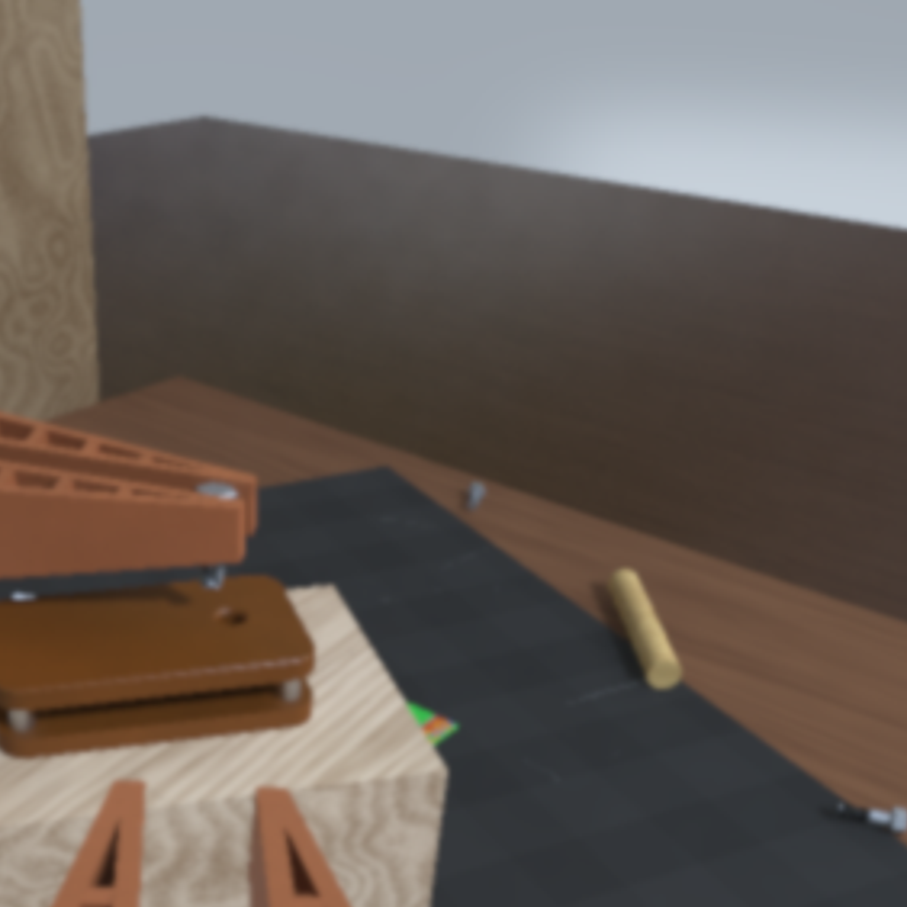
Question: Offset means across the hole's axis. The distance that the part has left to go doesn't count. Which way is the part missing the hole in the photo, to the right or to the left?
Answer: It's missing it to the left.
